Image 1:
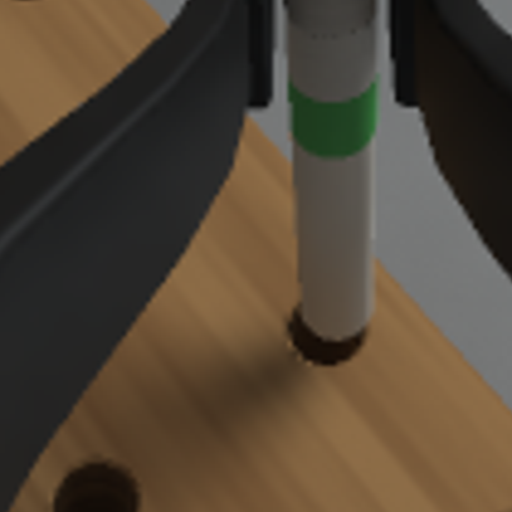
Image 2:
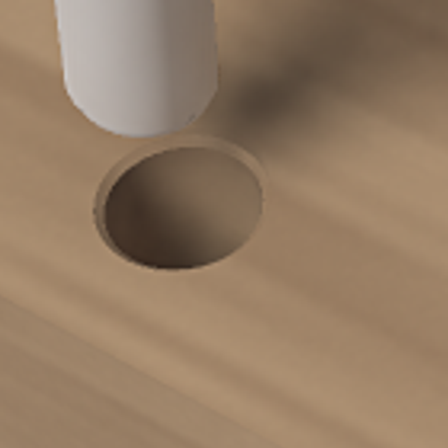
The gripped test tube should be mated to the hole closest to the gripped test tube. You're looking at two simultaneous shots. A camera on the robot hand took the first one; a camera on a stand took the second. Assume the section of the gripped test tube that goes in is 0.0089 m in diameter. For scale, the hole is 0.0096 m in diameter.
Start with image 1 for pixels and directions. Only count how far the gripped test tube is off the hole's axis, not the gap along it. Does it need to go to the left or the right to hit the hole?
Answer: left
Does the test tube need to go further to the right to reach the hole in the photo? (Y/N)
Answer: N
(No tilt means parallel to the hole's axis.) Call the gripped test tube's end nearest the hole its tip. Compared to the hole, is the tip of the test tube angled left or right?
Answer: Right.
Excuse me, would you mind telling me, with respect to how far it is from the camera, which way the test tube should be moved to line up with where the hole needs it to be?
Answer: Farther from the camera
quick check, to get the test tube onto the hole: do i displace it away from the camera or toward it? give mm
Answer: away from the camera, 1.8 mm
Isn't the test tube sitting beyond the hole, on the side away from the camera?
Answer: No
